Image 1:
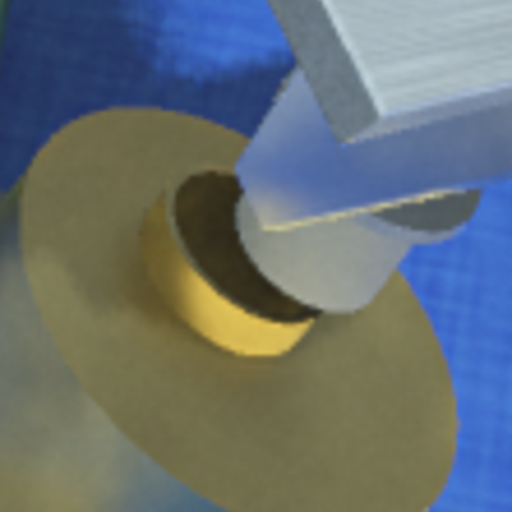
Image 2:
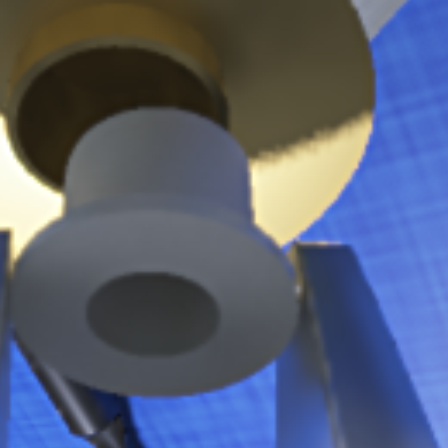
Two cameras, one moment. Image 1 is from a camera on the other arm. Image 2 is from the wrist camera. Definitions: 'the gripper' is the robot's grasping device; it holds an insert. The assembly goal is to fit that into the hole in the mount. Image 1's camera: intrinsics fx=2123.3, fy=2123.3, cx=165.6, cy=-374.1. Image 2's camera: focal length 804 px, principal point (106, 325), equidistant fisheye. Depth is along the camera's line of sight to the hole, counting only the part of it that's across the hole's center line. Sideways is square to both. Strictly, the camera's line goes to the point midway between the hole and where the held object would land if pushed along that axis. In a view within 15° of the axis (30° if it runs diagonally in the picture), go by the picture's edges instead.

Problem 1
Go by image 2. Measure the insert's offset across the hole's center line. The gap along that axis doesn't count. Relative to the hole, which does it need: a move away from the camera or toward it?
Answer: toward

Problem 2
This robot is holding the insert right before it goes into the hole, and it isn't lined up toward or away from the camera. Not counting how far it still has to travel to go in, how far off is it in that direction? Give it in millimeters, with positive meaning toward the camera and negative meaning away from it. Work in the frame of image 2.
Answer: -4.8 mm

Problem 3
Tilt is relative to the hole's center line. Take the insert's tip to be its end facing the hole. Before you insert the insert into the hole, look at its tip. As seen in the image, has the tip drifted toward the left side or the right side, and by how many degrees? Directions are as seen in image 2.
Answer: The right side, 4 degrees

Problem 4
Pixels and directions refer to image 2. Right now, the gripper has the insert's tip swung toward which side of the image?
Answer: Right

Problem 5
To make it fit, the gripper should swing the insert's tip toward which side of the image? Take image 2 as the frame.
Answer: Left

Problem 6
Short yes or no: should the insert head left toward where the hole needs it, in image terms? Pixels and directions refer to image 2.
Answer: Yes

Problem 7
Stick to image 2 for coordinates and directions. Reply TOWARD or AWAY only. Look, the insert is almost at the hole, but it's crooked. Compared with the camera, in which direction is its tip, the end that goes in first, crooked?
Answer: AWAY
